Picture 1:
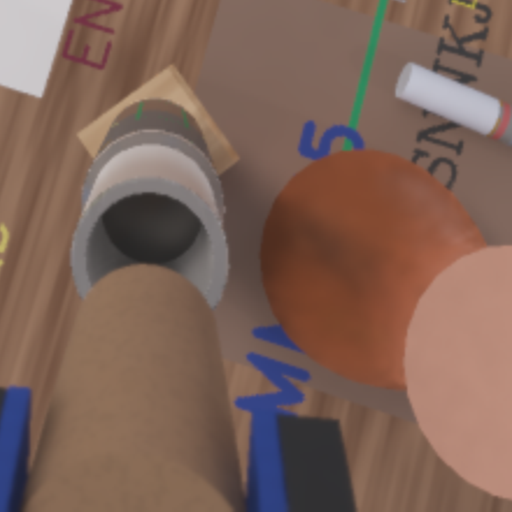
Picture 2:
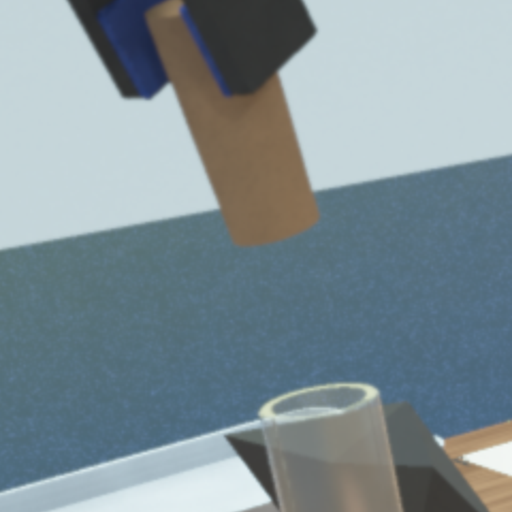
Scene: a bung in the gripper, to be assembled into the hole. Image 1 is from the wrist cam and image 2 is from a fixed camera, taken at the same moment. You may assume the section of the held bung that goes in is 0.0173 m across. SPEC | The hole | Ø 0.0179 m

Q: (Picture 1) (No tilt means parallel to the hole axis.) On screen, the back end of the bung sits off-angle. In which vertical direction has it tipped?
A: Down

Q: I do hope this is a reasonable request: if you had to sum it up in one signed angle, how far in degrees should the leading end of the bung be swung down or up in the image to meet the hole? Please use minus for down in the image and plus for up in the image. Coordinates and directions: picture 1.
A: -8.8°

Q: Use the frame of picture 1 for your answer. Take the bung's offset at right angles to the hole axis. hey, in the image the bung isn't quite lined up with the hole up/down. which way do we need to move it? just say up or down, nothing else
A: up
